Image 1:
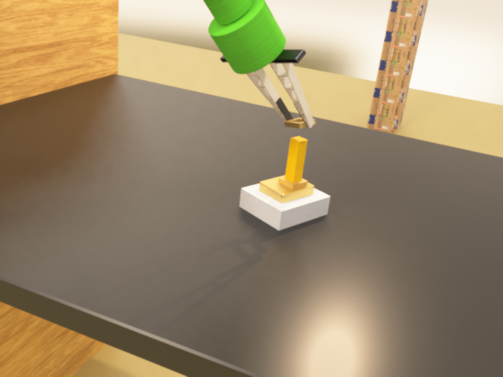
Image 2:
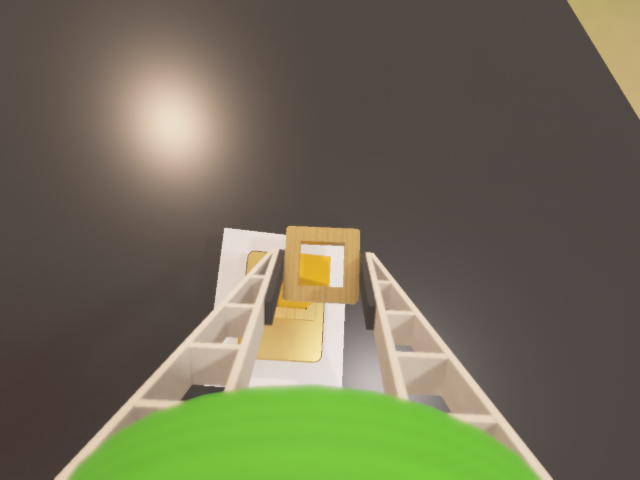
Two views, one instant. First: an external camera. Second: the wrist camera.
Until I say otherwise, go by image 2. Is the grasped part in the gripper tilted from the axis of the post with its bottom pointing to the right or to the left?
Right
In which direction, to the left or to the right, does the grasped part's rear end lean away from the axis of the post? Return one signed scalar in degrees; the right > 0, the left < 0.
-12
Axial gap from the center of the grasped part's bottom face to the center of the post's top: 17.2 mm
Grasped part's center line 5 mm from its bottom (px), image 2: (321,264)
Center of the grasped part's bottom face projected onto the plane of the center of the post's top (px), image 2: (312,275)
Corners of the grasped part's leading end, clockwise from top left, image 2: (287,230), (358,233), (357,304), (283,301)
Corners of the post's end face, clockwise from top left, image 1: (290,137), (299,136), (307,139), (299,141)
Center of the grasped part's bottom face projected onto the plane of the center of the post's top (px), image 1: (298,139)
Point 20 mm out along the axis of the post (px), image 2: (323,260)
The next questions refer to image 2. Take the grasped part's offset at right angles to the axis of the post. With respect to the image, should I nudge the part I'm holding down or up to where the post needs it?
up
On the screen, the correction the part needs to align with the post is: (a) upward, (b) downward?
(a) upward
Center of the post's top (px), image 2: (312,271)
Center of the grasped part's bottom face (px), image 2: (321,266)
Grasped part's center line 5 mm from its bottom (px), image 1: (299,121)
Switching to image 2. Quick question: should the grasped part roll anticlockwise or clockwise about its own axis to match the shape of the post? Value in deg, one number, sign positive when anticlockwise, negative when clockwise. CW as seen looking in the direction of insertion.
-1
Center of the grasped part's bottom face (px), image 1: (300,125)
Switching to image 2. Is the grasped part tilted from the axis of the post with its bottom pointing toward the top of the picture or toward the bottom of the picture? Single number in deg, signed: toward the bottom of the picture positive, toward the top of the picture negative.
-3
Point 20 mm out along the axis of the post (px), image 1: (301,123)
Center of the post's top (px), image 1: (299,138)
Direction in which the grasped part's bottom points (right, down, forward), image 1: [0.08, 0.95, 0.30]
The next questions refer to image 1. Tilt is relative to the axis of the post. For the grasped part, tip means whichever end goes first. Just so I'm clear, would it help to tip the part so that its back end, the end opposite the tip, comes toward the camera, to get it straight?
Yes
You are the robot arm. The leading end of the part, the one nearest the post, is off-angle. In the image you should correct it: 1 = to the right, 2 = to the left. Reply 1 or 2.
2
